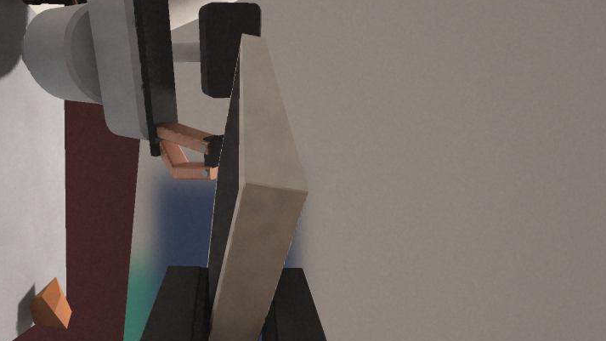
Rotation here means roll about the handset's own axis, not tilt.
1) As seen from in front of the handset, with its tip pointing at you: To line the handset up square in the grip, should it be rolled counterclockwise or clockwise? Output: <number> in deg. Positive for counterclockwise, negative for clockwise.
-10
